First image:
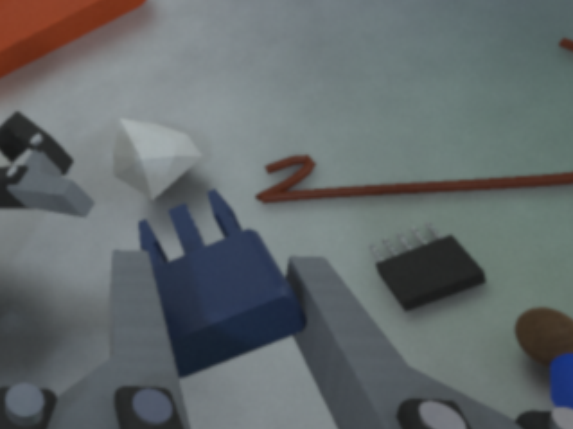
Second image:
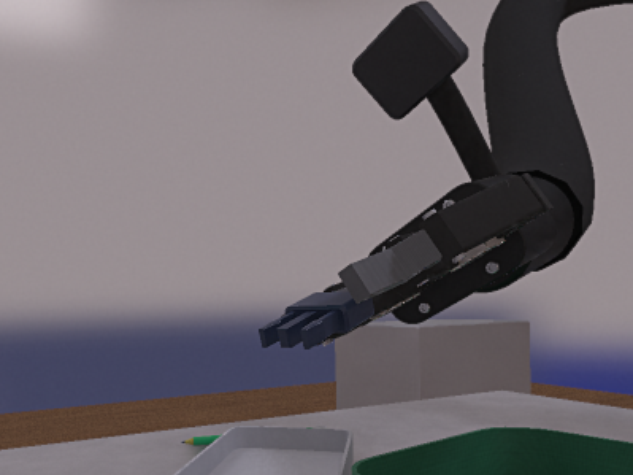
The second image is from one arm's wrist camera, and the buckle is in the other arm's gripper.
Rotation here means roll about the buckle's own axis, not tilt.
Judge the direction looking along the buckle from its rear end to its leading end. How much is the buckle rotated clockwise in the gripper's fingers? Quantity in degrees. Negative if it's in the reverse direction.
-28
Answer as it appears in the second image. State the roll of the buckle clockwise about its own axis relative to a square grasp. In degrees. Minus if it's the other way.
28
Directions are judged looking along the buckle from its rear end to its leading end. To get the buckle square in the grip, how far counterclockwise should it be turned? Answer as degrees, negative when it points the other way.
-28
